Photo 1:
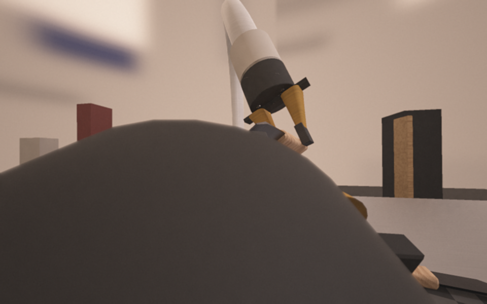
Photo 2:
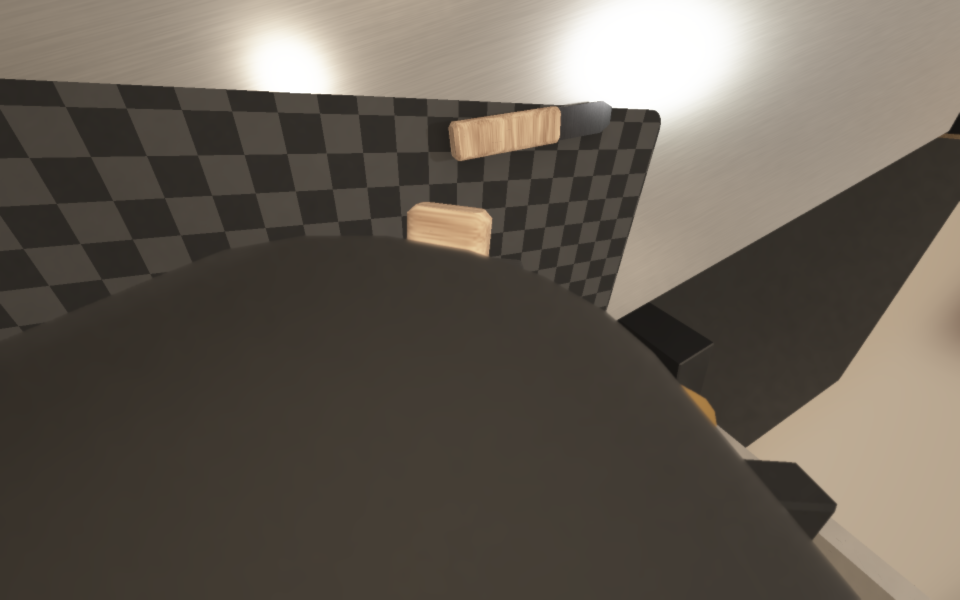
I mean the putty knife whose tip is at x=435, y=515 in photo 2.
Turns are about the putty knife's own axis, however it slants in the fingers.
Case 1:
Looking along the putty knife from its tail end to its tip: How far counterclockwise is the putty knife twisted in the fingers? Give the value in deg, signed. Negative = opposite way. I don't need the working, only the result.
-13
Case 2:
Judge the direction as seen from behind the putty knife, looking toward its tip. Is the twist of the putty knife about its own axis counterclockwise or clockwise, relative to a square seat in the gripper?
Clockwise
